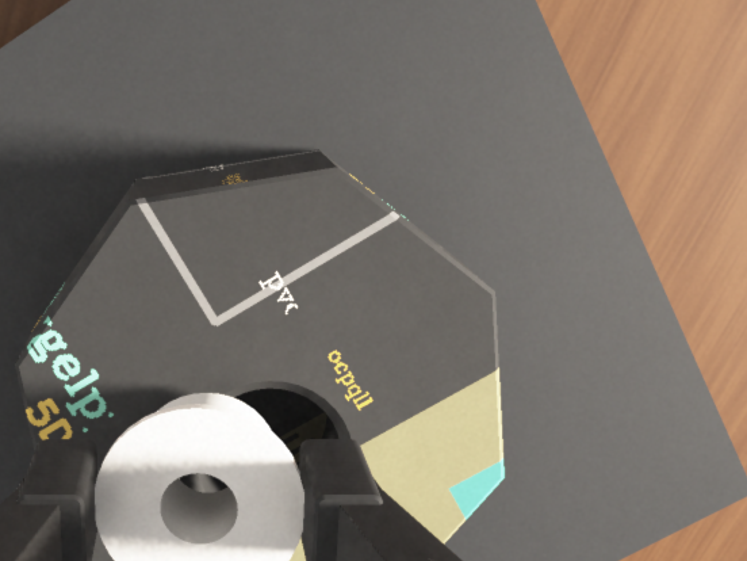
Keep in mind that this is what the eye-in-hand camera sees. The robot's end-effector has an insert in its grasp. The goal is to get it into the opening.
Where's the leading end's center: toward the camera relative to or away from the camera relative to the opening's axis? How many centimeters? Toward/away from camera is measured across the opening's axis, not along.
0.3 cm toward
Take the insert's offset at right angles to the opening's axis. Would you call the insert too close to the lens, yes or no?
Yes
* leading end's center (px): [207, 460]
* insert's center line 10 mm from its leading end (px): [203, 484]
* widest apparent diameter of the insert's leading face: 142 px
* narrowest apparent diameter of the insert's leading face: 131 px
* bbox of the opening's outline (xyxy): [196, 392, 342, 528]
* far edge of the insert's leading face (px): [215, 524]
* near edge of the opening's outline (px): [262, 392]
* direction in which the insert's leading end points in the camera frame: [0.08, -0.40, 0.91]
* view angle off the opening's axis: 22°
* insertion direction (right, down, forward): [0.00, -0.39, 0.92]
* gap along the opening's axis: 0.4 cm
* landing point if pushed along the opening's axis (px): [206, 453]
